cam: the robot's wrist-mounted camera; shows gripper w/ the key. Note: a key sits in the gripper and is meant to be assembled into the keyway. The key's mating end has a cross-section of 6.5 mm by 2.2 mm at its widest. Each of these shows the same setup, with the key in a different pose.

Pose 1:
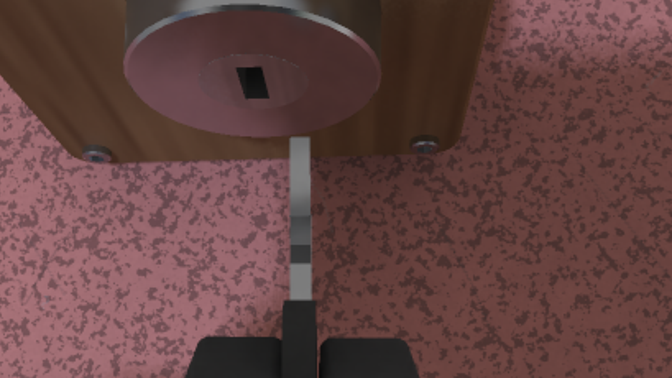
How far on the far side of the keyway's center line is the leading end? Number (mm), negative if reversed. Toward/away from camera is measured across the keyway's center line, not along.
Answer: -1.3

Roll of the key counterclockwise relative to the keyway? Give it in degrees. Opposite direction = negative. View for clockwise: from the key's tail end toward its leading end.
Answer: -3

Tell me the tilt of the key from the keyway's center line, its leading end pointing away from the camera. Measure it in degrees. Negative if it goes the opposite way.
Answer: 0

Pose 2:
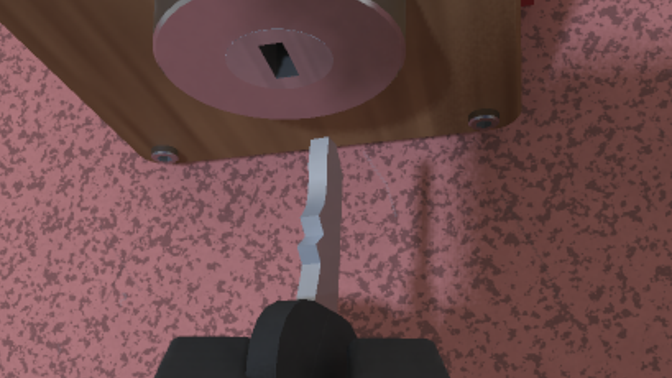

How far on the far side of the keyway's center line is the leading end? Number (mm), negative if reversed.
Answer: -1.7

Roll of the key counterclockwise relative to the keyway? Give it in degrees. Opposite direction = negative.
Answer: 11

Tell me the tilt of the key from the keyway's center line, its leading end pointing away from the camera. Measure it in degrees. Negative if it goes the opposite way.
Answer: -1

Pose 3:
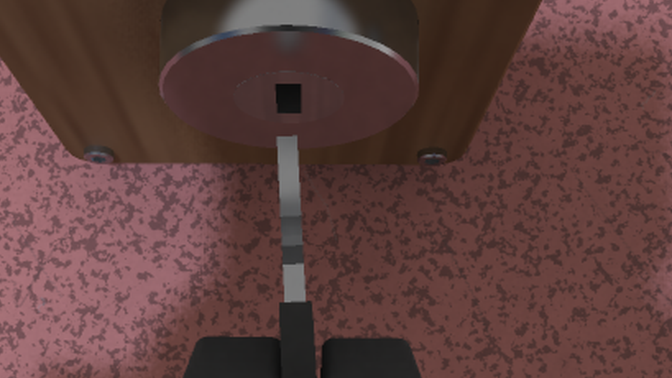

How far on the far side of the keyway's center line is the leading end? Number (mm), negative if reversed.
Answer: -1.4

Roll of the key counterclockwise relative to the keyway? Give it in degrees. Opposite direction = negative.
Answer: 0

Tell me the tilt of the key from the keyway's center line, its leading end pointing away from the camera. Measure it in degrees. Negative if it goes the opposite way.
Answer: 0

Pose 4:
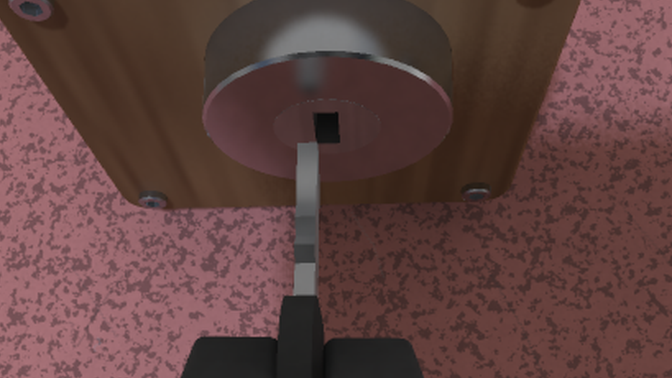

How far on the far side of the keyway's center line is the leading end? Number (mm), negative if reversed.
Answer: -2.4

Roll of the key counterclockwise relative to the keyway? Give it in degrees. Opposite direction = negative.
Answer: 0

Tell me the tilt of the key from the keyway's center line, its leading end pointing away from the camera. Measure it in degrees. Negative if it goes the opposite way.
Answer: 0

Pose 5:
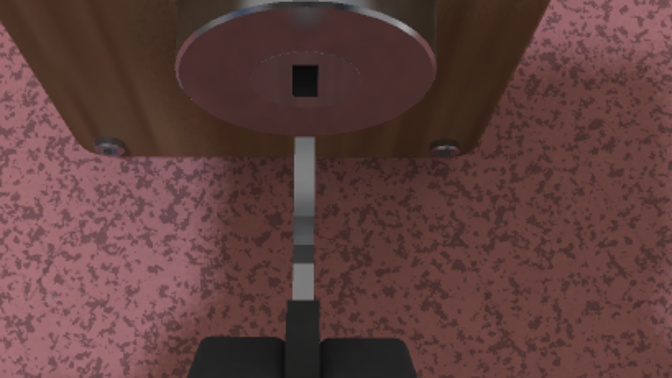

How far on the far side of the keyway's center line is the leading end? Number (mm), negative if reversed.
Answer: 0.0

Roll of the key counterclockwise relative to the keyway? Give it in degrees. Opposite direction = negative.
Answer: 0

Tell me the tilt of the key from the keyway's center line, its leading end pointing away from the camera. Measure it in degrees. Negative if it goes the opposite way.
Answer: 0

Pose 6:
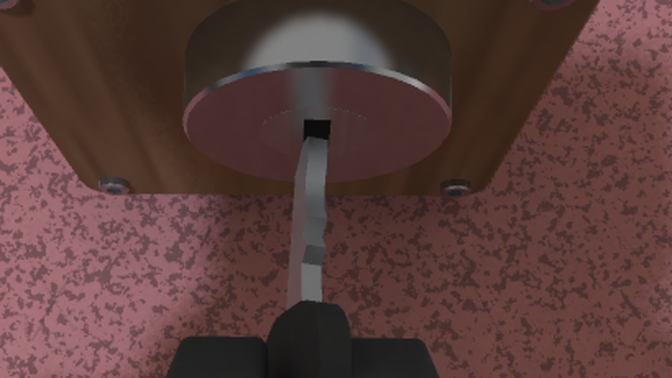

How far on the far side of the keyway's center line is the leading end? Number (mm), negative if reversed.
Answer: 1.4

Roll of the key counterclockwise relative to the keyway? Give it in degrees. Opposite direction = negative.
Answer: -18

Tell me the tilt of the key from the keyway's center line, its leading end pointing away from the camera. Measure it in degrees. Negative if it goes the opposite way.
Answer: 0

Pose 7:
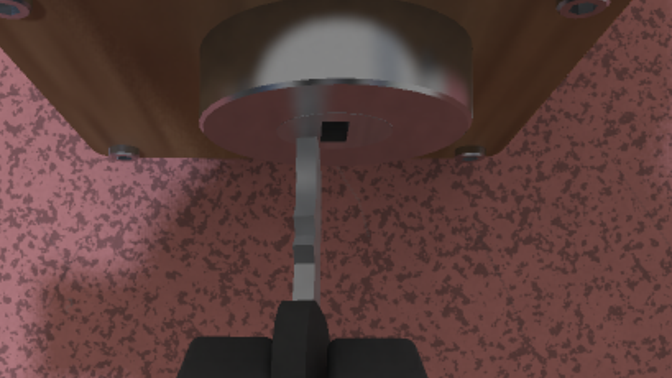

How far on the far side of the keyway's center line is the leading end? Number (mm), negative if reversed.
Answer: 2.3

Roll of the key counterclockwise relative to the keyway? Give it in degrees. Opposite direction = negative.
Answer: 8

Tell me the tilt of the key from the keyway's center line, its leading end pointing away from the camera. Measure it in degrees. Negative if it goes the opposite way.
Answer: 8

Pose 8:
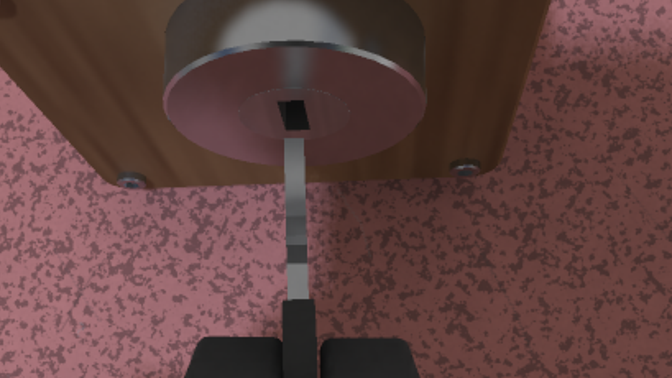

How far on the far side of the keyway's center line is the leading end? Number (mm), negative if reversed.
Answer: 0.3

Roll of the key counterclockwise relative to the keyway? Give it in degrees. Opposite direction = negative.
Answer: -7

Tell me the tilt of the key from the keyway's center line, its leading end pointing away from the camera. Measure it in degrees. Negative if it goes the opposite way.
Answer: 1
